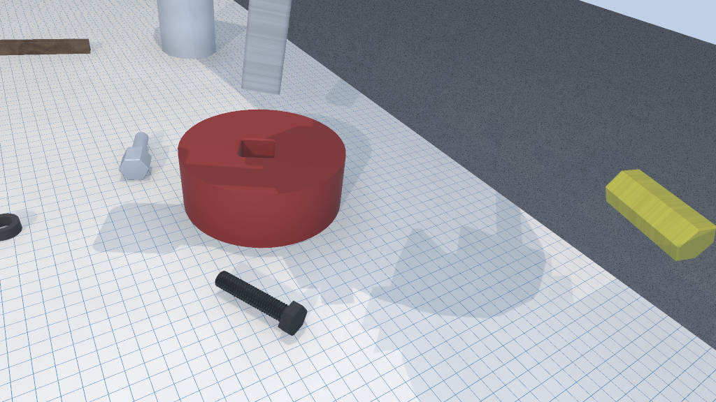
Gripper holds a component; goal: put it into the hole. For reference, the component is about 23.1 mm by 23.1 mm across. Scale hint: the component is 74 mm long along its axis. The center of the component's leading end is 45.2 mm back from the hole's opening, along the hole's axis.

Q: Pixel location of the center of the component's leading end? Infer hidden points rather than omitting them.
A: x=261, y=87
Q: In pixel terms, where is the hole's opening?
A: x=257, y=147
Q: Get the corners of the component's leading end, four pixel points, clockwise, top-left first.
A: x=243, y=80, x=280, y=86, x=279, y=95, x=240, y=89
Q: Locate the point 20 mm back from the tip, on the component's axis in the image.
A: x=264, y=55
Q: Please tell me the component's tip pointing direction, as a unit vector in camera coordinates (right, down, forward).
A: [-0.19, 0.89, 0.41]
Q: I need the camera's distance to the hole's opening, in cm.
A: 33.4 cm
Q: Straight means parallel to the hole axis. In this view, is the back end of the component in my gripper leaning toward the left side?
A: No
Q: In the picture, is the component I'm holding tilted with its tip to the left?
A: Yes
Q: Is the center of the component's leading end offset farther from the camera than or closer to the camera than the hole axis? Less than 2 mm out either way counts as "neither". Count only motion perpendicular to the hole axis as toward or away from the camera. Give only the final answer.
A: closer
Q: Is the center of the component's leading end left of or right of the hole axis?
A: right
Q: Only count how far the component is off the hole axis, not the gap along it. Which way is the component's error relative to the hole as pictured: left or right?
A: Right
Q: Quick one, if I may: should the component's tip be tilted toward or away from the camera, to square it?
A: Away
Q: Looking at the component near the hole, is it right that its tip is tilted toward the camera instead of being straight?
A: Yes
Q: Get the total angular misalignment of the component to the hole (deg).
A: 12
